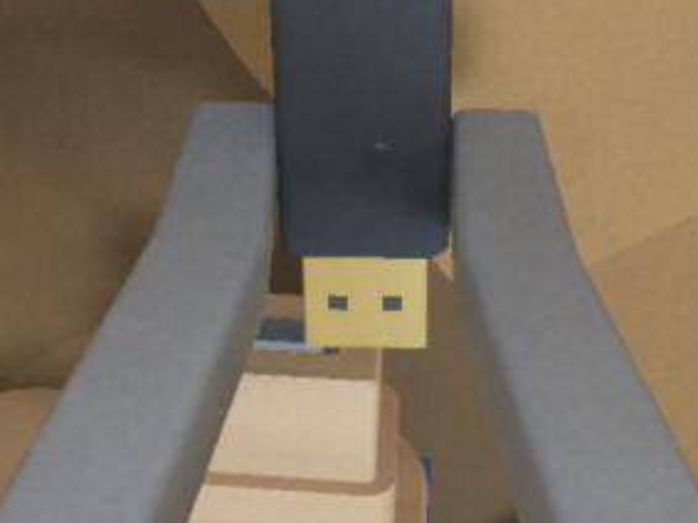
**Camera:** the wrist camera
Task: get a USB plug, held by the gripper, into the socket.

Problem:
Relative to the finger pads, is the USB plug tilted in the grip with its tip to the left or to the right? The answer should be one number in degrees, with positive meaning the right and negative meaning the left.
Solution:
2
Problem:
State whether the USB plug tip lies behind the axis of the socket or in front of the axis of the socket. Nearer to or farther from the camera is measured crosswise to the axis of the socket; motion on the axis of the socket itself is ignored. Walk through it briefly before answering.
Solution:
Tip at (365, 334), socket at (276, 334)
Gap along the axis ≈ 2.6 mm
Pushed straight in, it lands at (365, 354)
Its miss has a component of 18.5 px toward the viewer
Scale that way ≈ 6.34 px/mm
Offset = 18.5 / 6.34 = 2.9 mm
So: In front
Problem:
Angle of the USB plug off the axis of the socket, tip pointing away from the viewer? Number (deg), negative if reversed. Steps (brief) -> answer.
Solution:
If it were straight, the USB plug would be seen about 51° from end-on
It's seen about 51° from end-on
Its back end leans 51 - 51 = 0°
So: 0
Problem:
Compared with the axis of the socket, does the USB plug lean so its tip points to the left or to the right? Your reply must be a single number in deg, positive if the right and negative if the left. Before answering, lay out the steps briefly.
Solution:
Tip at (365, 334)
30 mm back along its center line: (362, 78)
If it were straight, that would be at (372, 79)
The difference has a component of 10.2 px to the left
At about 10.91 px/mm, that's 10.2 / 10.91 = 0.9 mm
Its back end leans asin(0.9 / 30) = 2° that way, so its tip points to the right
So: 2
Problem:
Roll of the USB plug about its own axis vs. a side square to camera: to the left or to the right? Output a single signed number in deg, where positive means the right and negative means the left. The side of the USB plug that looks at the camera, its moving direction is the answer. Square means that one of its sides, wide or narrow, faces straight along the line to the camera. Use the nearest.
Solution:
-1
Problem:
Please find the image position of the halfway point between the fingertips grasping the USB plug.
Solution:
(363, 148)
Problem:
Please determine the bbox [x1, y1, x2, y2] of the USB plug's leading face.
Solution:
[304, 319, 426, 349]
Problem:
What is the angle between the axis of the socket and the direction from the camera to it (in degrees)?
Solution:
51°
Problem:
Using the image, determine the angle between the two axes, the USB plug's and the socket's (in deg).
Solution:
2°
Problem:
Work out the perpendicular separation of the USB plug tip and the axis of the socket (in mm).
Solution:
9.5 mm
